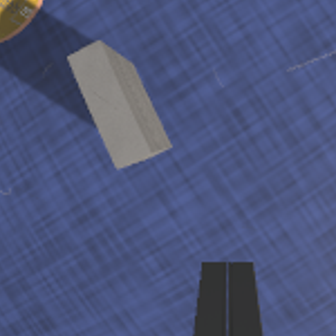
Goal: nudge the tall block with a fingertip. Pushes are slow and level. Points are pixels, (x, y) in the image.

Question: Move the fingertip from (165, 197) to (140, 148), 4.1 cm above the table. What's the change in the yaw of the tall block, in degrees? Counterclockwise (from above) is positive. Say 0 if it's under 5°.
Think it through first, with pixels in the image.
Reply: In the image, it goes mostly up.
The center of mass is at (125, 108). Projected to the push's height, it's at (119, 106).
The push's line passes through the center of mass.
Pushing up, through the center of mass, slides it with almost no turn.
Answer: 0
